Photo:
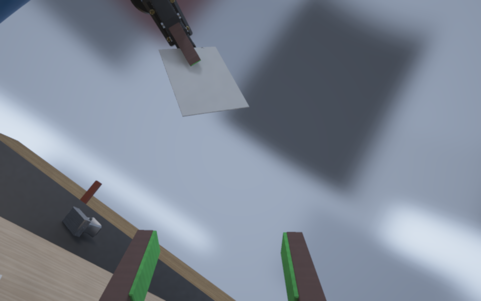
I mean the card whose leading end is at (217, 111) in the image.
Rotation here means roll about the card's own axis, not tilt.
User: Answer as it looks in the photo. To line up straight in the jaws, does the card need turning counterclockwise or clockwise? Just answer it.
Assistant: counterclockwise
